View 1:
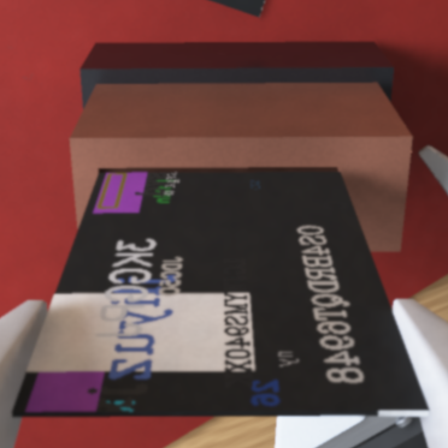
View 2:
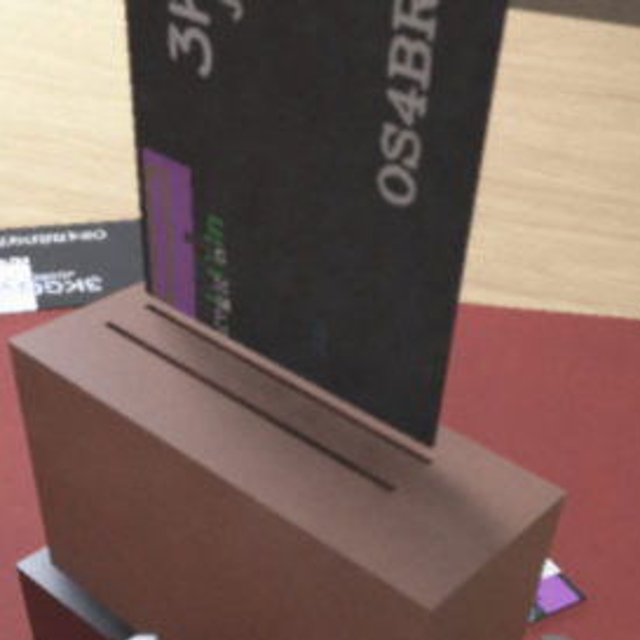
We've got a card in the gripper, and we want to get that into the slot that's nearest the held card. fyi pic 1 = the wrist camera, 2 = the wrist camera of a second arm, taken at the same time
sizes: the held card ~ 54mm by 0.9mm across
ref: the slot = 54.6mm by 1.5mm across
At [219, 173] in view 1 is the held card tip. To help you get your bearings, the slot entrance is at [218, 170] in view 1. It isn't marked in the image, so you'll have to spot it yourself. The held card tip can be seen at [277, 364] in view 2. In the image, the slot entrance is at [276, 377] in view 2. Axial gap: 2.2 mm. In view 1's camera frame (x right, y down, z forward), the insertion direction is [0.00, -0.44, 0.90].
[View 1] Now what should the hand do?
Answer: It's lined up and straight, so push it straight in.
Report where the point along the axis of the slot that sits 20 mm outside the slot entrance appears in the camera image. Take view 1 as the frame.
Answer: [218, 206]
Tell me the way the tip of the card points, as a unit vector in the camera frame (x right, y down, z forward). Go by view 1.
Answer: [0.00, -0.43, 0.90]
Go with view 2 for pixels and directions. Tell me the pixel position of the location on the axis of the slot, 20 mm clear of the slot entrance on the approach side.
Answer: [279, 243]
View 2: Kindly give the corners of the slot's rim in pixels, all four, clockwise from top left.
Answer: [146, 308], [153, 305], [429, 458], [422, 463]
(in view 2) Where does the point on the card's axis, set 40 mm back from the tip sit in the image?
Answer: [286, 54]
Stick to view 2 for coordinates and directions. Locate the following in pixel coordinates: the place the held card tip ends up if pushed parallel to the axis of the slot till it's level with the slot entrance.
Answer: [277, 378]
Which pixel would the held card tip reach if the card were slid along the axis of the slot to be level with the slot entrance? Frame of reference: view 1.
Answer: [219, 170]
